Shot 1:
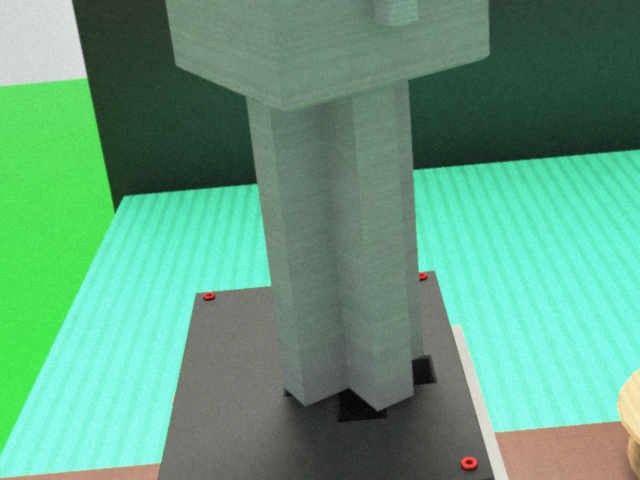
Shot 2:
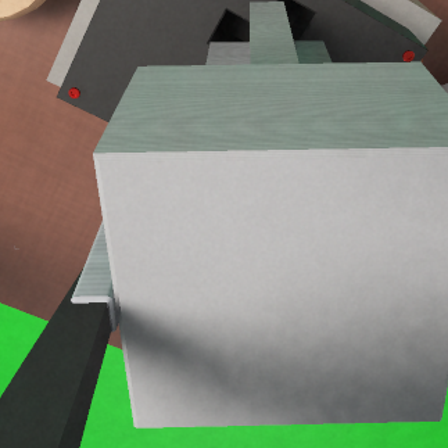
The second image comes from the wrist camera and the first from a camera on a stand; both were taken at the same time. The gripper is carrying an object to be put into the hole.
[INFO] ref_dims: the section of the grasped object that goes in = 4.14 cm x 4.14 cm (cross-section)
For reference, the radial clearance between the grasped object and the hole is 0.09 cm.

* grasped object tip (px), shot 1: (355, 370)
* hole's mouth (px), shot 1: (358, 375)
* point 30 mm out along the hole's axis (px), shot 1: (350, 285)
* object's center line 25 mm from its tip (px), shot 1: (348, 296)
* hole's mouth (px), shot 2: (269, 54)
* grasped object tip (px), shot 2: (266, 57)
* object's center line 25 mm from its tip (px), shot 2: (269, 81)
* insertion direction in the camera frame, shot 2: [-0.02, -0.43, 0.90]
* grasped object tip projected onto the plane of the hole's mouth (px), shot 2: (266, 56)
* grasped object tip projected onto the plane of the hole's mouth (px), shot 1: (355, 374)
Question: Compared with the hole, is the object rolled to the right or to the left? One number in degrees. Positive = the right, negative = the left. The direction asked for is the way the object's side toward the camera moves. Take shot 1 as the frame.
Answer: 30.2
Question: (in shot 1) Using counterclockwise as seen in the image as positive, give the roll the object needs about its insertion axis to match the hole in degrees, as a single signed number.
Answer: -30.2
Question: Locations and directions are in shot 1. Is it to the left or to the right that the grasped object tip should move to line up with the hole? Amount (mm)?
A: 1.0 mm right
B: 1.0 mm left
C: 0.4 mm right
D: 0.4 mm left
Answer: A
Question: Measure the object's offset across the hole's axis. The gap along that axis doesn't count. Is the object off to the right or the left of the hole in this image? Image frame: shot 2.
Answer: The left
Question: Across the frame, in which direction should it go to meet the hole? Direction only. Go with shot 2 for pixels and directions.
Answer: right
